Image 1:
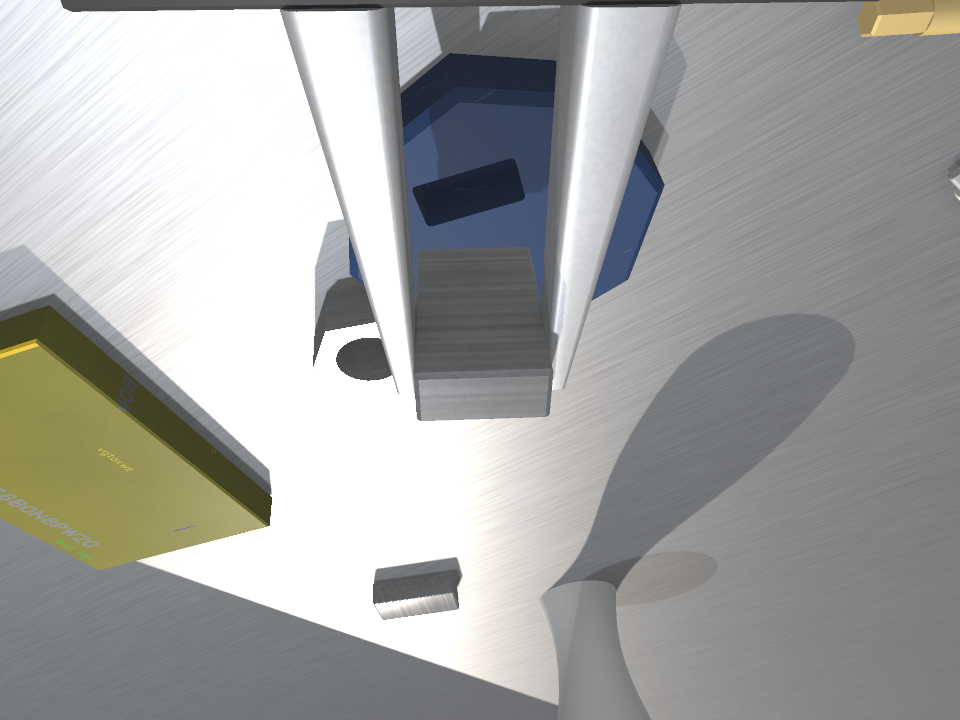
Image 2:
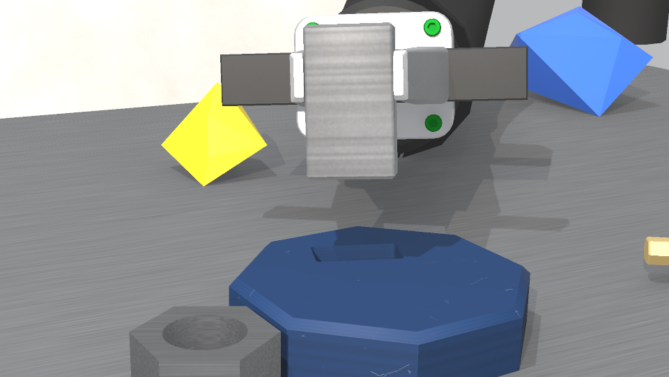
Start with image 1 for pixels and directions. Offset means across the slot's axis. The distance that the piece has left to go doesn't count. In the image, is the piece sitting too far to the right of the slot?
No
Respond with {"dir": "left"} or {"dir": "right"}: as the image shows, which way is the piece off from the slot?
{"dir": "left"}
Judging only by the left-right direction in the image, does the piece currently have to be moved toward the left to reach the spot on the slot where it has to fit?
No
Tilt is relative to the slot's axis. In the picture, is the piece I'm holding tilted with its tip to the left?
No
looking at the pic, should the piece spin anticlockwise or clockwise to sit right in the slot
anticlockwise
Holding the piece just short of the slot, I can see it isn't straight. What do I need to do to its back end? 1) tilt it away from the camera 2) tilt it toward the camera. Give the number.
1
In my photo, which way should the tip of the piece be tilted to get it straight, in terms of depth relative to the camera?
Toward the camera
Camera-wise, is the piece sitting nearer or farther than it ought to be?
farther
